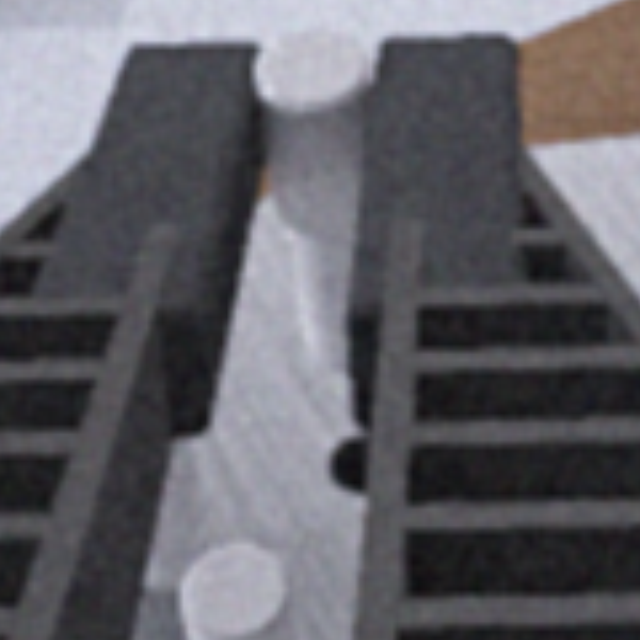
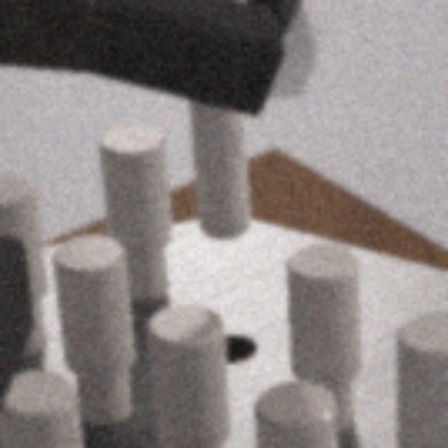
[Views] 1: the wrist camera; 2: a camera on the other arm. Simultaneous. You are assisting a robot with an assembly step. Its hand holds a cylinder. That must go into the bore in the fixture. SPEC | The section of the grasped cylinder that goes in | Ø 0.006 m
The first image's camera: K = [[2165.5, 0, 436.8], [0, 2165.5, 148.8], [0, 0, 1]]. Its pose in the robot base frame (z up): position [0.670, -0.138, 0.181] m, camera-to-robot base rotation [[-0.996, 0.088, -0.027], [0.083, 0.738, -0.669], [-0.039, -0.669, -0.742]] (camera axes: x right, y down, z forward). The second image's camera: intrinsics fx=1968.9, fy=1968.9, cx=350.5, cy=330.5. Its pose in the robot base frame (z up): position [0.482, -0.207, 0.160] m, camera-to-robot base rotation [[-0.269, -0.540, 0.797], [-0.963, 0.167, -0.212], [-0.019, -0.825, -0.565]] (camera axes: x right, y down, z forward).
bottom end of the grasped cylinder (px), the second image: (225, 229)
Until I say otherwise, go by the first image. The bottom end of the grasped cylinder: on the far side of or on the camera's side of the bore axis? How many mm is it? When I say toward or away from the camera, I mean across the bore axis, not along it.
0.3 mm to the far side
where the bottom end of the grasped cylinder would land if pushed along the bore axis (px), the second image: (232, 345)
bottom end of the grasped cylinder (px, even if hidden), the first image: (343, 347)
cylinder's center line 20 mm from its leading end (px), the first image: (326, 187)
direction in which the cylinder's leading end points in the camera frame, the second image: [0.03, 0.82, 0.57]
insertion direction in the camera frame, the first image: [0.04, 0.67, 0.74]
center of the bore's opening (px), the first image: (363, 464)
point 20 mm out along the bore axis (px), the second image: (222, 205)
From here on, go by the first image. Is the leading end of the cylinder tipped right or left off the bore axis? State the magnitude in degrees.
0°
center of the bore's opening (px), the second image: (231, 348)
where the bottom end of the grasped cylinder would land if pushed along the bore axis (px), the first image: (357, 462)
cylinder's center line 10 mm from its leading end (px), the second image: (219, 154)
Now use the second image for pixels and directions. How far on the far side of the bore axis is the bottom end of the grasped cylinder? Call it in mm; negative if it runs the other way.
0.6
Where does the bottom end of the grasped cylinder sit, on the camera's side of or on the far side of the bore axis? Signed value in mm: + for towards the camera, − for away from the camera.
-0.6
